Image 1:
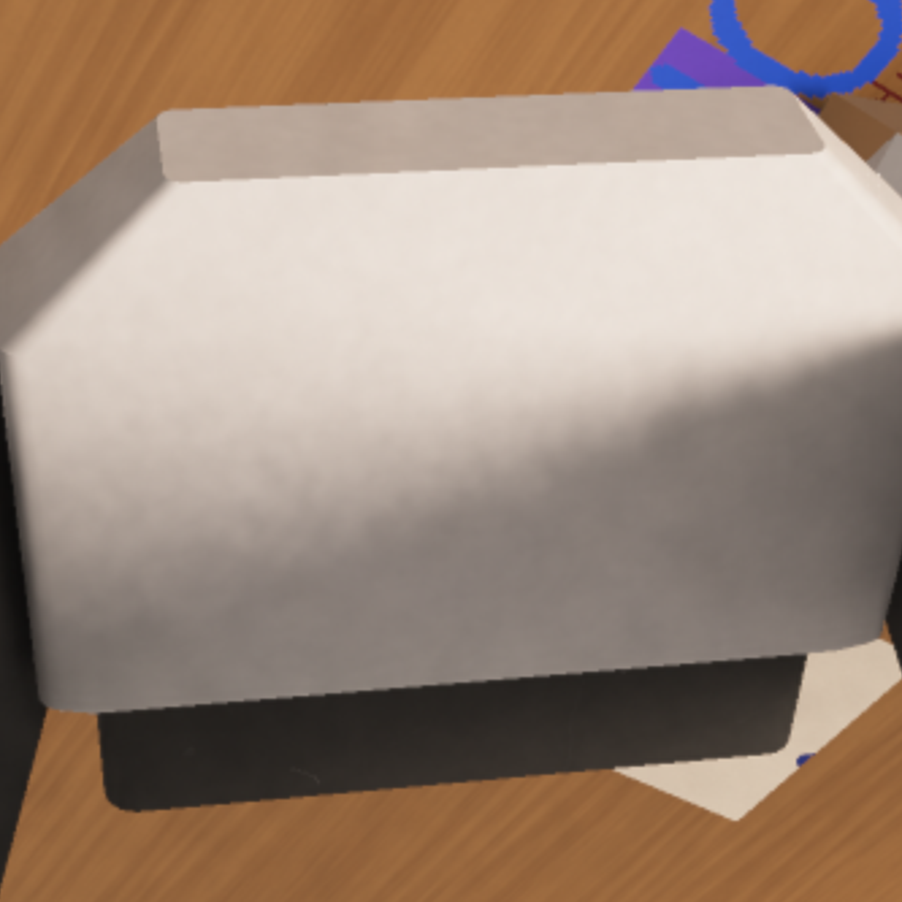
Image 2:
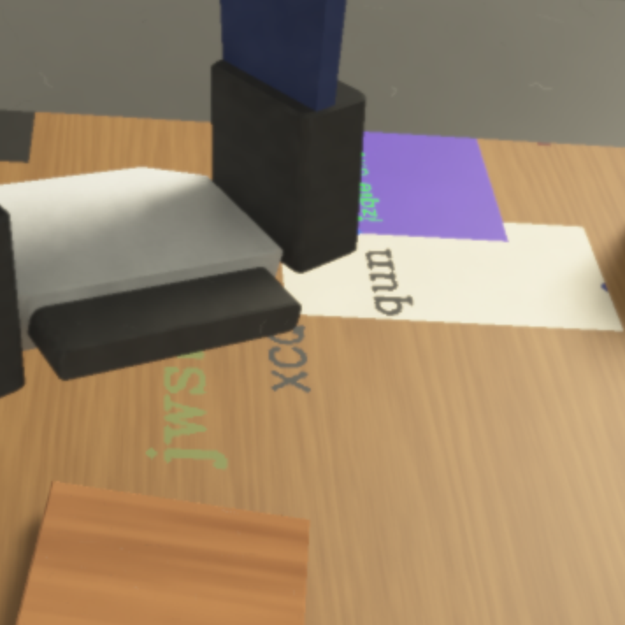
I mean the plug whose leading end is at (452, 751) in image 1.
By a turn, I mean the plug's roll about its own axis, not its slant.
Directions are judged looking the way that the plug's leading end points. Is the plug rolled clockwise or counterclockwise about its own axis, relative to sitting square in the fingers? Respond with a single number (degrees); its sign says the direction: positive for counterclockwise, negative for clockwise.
+9
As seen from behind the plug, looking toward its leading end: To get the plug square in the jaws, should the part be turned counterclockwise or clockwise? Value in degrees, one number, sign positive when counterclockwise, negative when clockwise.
-9
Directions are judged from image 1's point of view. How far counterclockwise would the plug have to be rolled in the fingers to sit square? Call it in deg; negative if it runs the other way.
-9
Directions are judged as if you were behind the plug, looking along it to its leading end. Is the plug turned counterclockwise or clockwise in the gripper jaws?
Counterclockwise
